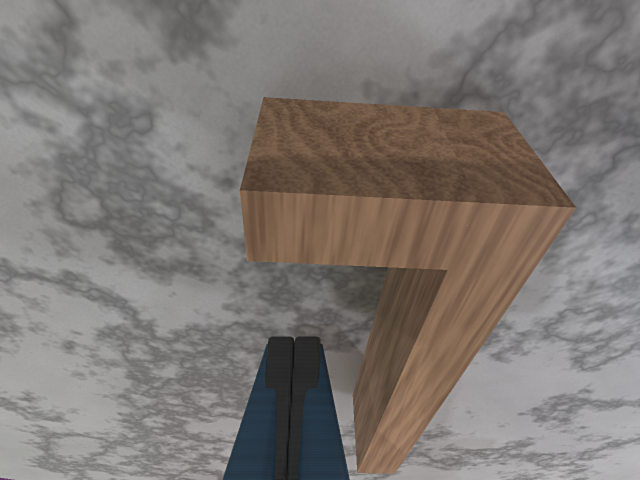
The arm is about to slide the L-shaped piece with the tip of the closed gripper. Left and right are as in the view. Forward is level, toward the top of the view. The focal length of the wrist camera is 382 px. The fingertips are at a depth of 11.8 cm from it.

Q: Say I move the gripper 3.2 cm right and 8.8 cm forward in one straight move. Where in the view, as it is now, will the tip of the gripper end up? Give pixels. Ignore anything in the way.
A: [486, 39]

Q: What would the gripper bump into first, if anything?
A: The L-shaped piece

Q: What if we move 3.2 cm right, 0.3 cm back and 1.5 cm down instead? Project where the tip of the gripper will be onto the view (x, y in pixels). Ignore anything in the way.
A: [391, 312]

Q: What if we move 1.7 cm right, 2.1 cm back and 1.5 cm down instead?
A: [346, 341]

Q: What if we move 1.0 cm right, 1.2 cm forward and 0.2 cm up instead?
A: [327, 332]

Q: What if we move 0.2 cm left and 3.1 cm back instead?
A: [292, 392]
